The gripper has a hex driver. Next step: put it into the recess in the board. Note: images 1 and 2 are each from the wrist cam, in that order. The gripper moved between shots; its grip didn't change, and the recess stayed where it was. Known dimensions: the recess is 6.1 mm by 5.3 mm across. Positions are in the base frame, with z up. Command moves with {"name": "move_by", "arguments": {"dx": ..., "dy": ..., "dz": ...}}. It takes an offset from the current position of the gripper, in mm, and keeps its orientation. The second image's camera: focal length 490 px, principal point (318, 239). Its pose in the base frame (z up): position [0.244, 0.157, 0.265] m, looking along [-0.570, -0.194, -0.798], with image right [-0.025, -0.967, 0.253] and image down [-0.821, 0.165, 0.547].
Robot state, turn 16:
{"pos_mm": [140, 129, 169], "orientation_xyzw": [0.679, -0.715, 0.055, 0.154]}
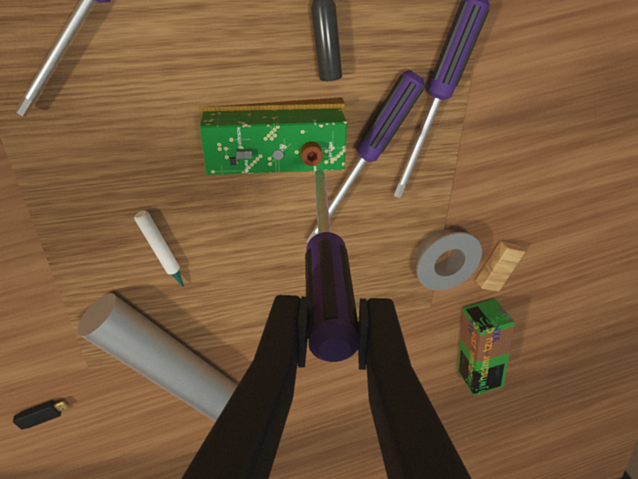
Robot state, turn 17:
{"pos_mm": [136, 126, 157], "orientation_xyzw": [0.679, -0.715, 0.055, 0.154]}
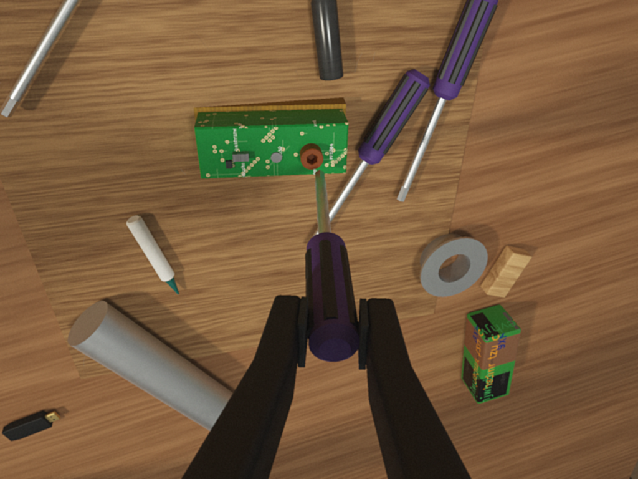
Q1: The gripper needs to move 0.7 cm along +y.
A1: {"name": "move_by", "arguments": {"dx": 0, "dy": 7, "dz": 0}}
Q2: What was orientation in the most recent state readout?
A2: [0.679, -0.715, 0.055, 0.154]
